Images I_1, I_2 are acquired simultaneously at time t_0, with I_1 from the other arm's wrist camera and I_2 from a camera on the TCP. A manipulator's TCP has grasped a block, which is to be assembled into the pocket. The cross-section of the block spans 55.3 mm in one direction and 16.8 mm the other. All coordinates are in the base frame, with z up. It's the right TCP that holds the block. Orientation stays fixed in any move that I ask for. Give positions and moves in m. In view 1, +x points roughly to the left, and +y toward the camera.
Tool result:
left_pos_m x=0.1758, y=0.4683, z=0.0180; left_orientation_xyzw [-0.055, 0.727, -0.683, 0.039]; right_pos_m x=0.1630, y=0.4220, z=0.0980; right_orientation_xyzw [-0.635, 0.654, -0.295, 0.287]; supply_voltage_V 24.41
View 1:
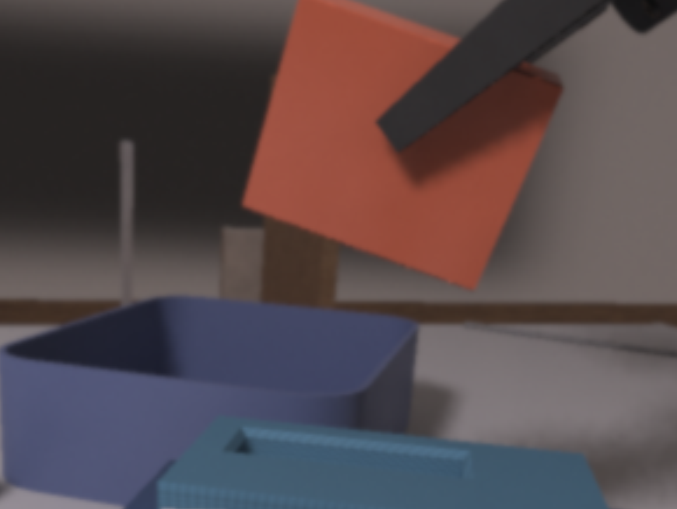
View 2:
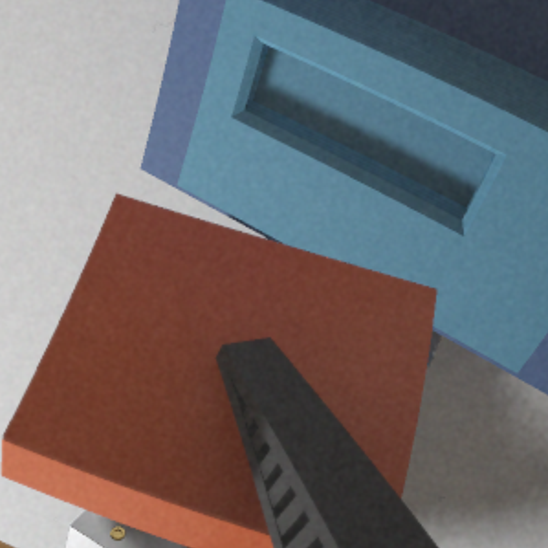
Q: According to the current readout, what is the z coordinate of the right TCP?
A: 0.0980
